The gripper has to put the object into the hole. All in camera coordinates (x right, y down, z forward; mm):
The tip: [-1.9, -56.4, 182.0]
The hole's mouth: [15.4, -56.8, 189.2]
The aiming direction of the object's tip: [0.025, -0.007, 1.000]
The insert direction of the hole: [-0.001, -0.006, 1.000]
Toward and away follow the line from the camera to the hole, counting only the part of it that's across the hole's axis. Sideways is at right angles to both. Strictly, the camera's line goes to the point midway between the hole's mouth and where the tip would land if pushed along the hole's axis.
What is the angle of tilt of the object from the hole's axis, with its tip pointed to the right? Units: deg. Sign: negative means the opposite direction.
1
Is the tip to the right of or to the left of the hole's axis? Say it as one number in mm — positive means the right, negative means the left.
-17.2
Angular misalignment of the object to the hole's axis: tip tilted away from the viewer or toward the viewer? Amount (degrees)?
0°
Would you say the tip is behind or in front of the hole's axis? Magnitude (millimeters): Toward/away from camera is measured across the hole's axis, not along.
2.5 mm in front
